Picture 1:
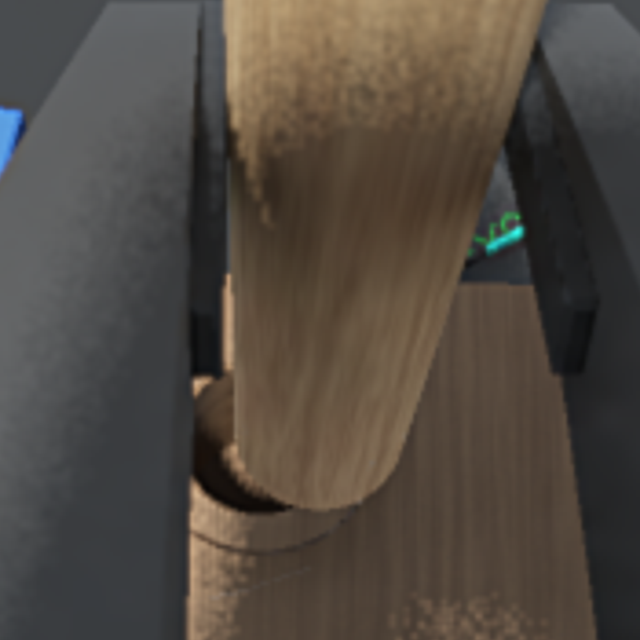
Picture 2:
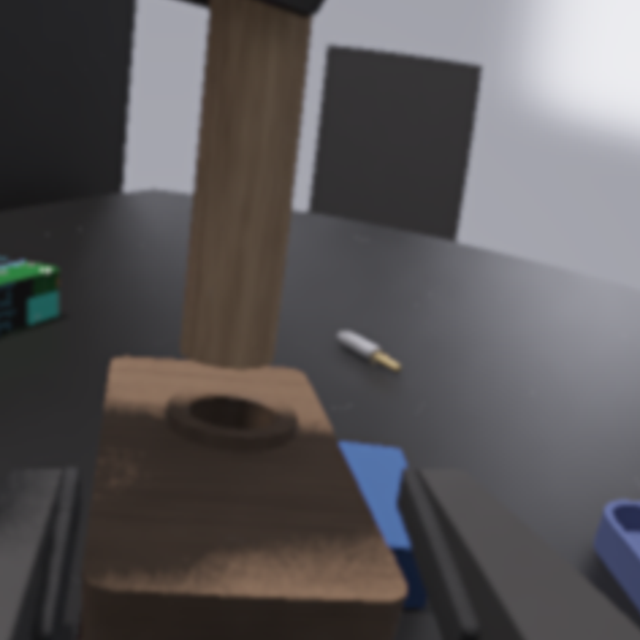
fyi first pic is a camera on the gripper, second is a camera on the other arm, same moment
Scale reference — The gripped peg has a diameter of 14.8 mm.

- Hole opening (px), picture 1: x=261, y=436
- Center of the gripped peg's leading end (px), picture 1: x=319, y=428
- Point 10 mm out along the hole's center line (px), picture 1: x=262, y=403
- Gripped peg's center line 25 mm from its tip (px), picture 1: x=335, y=323
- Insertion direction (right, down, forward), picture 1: [0.00, 0.52, 0.86]
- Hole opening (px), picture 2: x=232, y=410
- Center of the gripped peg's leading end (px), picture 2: x=226, y=353
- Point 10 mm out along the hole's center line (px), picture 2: x=238, y=353
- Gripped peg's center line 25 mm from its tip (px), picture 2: x=243, y=196
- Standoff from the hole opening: 11.5 mm
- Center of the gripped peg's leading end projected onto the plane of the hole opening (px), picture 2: x=219, y=420
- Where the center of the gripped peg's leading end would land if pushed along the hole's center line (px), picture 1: x=313, y=464
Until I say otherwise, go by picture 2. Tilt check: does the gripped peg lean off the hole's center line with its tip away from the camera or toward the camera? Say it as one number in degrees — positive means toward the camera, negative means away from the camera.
0
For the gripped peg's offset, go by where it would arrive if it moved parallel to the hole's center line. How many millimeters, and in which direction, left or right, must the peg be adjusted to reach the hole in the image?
1.9 mm, right
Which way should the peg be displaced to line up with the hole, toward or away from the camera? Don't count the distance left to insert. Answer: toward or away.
away
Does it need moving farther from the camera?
Yes.
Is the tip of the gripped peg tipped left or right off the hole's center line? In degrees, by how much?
0°
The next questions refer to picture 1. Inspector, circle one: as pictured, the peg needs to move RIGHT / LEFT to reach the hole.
Left
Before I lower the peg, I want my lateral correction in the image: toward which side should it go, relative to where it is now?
The left.
